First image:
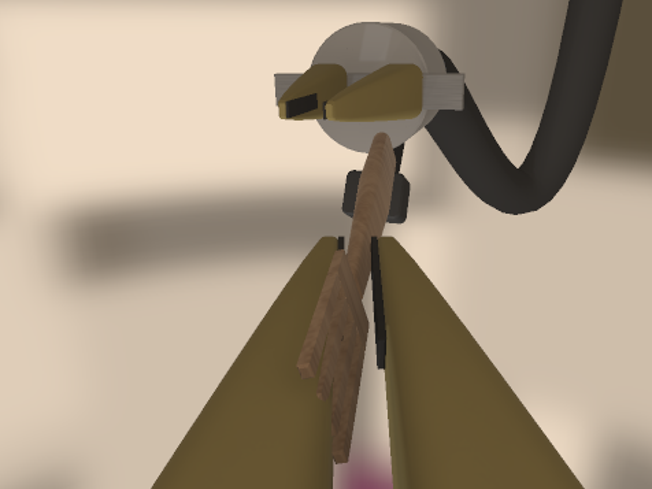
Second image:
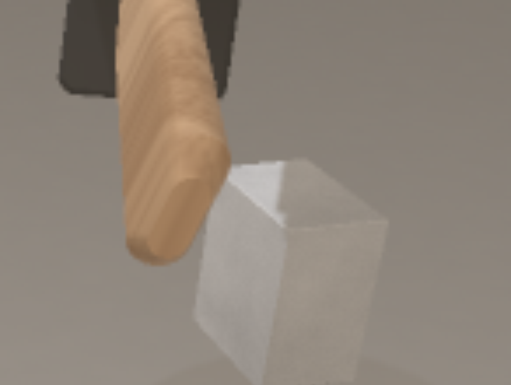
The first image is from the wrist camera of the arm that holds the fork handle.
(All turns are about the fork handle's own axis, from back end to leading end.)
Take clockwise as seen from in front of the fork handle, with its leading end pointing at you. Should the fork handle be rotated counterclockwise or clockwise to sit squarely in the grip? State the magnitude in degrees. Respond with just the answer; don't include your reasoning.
counterclockwise, 17°
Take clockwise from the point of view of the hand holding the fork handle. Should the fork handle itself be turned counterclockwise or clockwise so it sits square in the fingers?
clockwise
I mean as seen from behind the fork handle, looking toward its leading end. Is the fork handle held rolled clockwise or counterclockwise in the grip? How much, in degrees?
counterclockwise, 17°
